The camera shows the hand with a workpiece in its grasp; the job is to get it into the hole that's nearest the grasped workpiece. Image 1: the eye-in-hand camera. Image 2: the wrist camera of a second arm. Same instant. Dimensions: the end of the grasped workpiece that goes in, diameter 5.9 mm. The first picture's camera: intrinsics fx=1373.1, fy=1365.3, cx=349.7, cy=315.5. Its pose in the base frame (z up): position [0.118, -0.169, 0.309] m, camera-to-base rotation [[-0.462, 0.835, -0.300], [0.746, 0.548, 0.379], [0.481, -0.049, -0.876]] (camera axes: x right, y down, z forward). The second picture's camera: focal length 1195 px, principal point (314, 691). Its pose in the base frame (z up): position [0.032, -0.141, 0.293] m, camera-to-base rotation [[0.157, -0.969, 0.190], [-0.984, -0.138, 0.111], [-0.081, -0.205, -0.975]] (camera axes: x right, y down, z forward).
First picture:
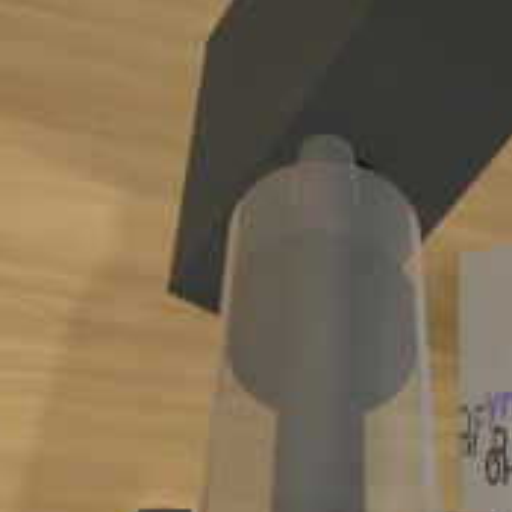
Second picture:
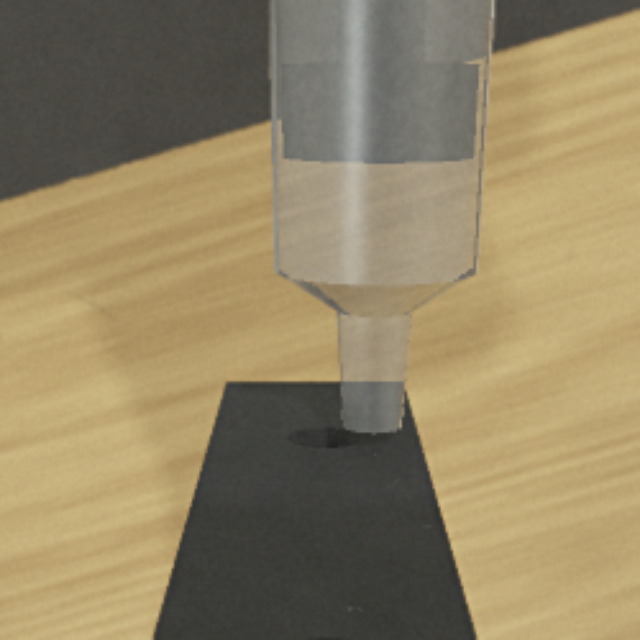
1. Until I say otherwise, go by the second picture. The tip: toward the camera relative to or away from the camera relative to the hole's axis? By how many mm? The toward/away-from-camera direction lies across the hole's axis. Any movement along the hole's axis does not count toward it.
2.6 mm toward
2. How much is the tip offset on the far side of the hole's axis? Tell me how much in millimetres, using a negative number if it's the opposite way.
-2.6
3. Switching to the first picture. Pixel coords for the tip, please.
(326, 156)
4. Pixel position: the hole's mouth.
(346, 185)
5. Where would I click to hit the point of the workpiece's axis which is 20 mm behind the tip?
(323, 303)
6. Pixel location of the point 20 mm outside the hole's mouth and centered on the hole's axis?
(346, 330)
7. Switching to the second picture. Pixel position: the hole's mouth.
(324, 437)
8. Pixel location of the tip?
(372, 425)
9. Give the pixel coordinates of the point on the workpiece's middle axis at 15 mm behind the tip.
(376, 226)
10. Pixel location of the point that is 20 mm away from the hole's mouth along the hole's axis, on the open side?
(325, 176)
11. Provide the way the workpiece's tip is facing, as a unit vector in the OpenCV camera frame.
[0.00, 0.89, 0.46]
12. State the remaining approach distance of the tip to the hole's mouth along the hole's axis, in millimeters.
1.7 mm
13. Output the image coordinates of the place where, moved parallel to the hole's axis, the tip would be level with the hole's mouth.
(371, 446)
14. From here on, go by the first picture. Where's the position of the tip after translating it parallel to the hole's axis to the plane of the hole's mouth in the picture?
(326, 145)
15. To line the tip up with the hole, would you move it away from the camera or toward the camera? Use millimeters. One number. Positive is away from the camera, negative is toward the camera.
+4.3
